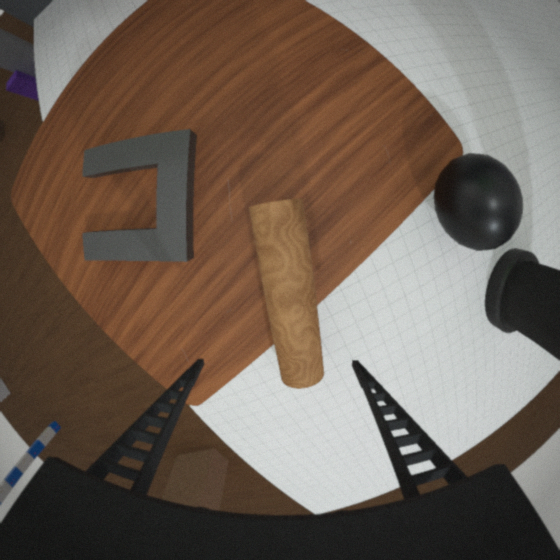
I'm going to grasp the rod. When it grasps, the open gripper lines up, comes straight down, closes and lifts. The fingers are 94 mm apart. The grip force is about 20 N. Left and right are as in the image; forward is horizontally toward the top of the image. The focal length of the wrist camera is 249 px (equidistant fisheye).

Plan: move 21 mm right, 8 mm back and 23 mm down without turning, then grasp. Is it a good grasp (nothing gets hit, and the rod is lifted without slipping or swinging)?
No

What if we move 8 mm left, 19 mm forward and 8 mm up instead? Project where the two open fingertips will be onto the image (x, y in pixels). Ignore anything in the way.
[183, 341] and [345, 344]

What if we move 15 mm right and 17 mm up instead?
[221, 379] and [382, 376]
